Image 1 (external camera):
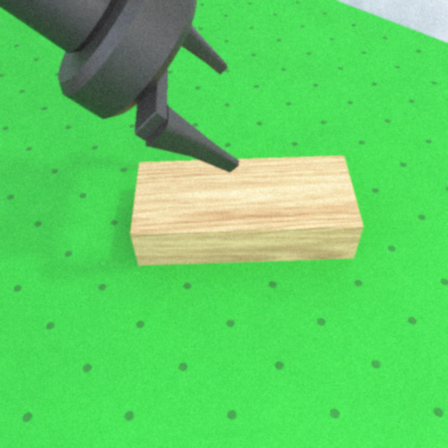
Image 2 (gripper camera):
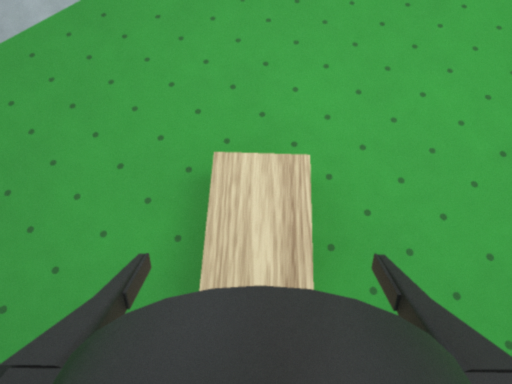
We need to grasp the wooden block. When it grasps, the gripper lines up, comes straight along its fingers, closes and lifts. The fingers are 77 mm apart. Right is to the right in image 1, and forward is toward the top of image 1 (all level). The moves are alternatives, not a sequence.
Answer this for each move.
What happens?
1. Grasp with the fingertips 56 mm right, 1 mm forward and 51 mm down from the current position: The fingers miss it, and close on air.
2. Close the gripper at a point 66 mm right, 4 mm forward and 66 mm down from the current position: It's held firmly, and lifts cleanly.
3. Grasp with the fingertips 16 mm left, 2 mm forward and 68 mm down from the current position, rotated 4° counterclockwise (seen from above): It's held firmly, and lifts cleanly.
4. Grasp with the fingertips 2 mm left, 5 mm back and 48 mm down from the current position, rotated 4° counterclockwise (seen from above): The fingers miss it, and close on air.
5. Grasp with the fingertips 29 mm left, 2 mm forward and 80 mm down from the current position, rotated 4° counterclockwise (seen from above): It's held firmly, and lifts cleanly.
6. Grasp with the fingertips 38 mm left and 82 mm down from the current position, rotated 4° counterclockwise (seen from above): It's held firmly, and lifts cleanly.
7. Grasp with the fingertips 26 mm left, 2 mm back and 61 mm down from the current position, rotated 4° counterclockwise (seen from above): It's held firmly, and lifts cleanly.
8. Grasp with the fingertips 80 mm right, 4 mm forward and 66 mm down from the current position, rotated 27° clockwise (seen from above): It slips out of the fingers as they lift.
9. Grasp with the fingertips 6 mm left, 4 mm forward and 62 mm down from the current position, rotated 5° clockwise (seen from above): It's held firmly, and lifts cleanly.
